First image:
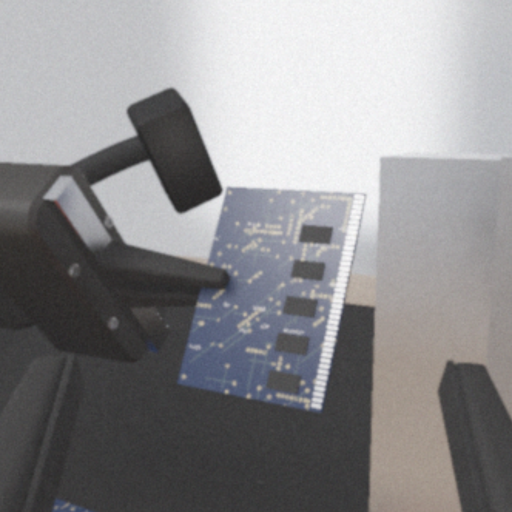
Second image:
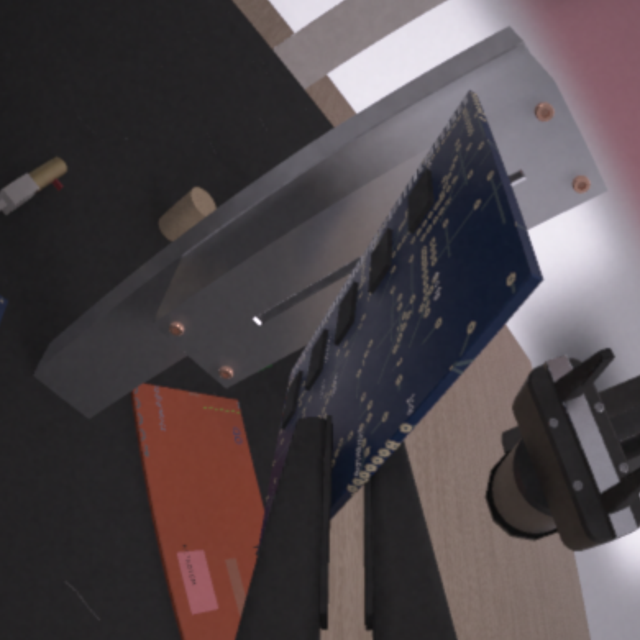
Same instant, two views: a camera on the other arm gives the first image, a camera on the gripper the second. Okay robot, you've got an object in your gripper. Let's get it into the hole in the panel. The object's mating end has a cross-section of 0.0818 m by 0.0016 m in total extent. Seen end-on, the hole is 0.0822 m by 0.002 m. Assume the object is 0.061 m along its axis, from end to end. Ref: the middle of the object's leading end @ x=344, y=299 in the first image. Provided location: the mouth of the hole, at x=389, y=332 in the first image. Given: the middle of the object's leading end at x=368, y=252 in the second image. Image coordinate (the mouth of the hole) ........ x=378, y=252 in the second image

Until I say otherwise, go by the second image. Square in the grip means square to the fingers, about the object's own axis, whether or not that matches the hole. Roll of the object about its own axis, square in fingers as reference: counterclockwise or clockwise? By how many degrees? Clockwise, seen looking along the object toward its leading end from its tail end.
clockwise, 25°
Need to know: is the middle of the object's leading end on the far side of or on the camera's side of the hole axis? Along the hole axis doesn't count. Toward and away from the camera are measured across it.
camera's side
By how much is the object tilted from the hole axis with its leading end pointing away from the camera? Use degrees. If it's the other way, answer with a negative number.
1
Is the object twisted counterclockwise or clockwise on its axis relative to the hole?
counterclockwise
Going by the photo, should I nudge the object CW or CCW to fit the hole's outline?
Nudge it 28° CW.
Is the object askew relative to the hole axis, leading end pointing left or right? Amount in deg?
right, 2°
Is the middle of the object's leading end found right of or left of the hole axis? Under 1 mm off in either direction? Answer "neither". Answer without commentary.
left
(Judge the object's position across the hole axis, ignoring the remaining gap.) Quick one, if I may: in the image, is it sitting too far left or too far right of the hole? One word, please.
left
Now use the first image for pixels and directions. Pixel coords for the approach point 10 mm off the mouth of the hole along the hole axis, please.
x=360, y=328
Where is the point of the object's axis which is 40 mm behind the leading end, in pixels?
x=249, y=287
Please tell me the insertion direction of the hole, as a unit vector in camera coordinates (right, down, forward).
[0.92, 0.11, -0.39]
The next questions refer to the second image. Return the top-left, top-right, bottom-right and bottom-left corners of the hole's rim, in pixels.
x=259, y=316, x=514, y=174, x=518, y=180, x=264, y=321
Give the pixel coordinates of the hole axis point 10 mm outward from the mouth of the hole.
x=377, y=274
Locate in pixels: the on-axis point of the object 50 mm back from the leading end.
x=352, y=432
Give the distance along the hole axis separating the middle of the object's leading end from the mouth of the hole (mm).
20.9 mm
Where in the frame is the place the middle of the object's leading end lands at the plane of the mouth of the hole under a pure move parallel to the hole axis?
x=370, y=205
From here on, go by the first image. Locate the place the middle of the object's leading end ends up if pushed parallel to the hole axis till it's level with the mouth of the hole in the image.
x=400, y=306
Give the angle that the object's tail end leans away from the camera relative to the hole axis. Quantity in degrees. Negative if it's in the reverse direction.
2
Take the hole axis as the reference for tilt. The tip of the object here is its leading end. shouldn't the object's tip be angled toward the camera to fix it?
no
